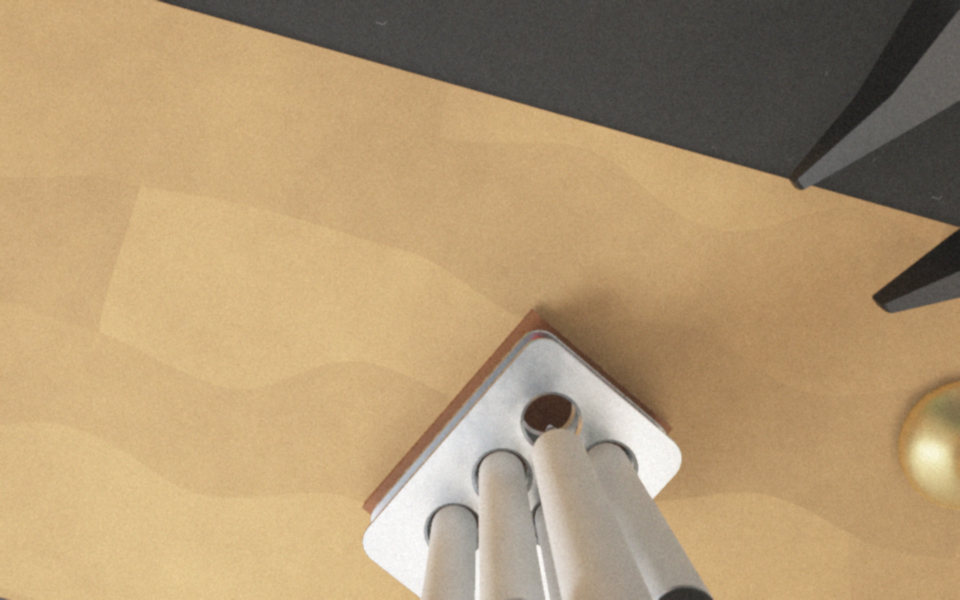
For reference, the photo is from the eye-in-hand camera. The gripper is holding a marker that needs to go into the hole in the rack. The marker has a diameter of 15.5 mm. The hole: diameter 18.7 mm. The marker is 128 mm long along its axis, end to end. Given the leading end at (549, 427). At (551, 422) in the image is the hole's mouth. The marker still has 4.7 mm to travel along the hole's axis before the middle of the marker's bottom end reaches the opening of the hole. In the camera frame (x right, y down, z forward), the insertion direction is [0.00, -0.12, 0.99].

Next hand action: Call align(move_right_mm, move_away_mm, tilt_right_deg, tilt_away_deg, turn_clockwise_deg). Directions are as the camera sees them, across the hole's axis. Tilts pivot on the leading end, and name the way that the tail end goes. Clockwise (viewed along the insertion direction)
align(1.0, 0.0, 0, 0, 0)
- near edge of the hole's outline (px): (542, 396)
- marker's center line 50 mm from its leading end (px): (569, 487)
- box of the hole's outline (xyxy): [523, 395, 579, 448]
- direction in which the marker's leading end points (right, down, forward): [0.00, -0.12, 0.99]
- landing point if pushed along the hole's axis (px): (548, 423)
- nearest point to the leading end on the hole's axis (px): (552, 426)
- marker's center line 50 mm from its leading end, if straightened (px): (570, 488)
